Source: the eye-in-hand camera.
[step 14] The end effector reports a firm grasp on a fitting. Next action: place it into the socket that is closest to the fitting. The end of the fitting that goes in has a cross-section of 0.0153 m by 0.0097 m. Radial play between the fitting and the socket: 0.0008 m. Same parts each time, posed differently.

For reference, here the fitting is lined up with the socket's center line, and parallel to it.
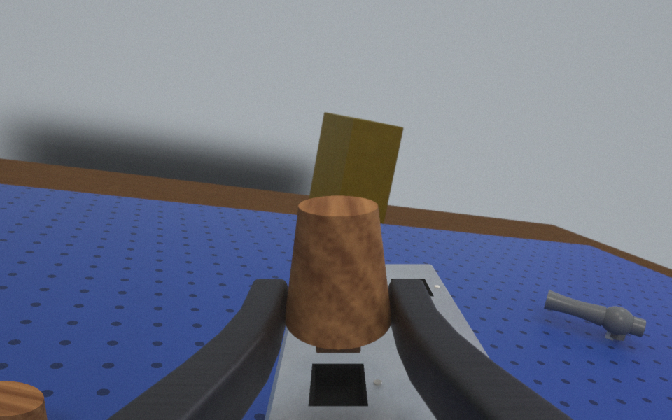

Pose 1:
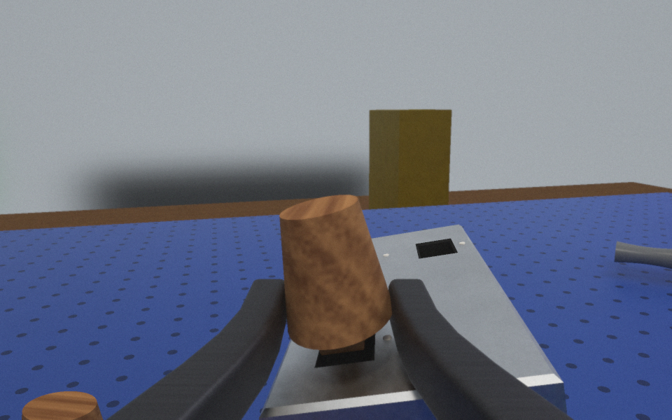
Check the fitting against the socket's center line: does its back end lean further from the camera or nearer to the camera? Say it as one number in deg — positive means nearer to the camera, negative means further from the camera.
-0.1
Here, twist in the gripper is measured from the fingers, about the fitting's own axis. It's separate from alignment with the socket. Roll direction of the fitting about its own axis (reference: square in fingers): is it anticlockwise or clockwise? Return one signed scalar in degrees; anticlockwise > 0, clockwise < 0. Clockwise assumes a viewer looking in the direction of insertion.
-5.5
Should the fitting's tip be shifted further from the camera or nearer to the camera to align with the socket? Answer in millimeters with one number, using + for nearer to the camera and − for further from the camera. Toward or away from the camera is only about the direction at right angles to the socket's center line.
0
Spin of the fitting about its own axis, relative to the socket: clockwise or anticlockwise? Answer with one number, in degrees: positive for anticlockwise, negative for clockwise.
0.0
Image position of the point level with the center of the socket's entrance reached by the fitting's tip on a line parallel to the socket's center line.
(346, 343)

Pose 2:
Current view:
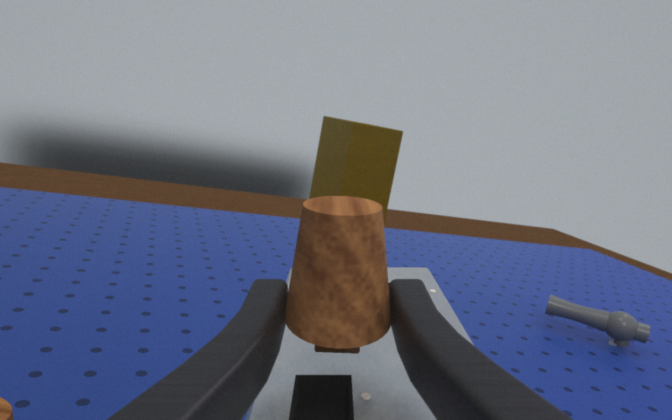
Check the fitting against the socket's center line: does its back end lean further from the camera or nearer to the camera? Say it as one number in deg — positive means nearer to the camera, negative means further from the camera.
0.0
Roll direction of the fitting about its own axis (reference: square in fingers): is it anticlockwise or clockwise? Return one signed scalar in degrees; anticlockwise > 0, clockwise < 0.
0.0
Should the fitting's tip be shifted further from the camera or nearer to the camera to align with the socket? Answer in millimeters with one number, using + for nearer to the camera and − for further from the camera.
+9
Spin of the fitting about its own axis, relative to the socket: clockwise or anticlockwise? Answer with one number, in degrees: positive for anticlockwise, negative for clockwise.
0.0
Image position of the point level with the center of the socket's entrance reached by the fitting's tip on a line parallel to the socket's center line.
(336, 374)

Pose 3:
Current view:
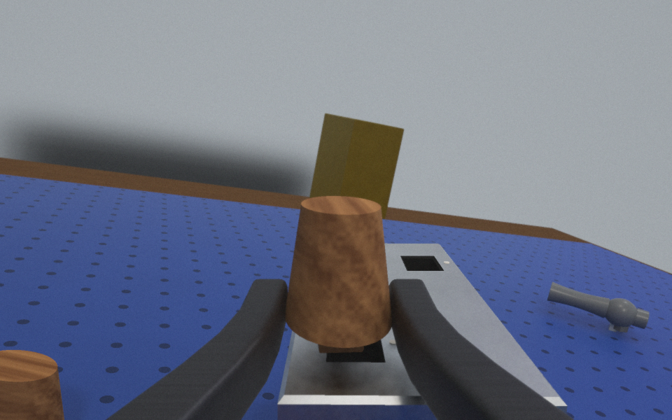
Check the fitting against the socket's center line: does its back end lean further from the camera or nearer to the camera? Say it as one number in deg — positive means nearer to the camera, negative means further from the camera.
-0.8
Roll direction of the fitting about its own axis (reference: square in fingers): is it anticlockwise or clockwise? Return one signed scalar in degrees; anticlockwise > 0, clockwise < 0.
+6.7
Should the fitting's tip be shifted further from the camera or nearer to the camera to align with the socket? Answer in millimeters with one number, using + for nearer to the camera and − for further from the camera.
-3
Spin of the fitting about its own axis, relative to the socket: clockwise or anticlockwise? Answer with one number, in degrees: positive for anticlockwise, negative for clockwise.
+6.7
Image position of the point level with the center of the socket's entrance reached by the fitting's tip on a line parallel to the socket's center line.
(337, 349)
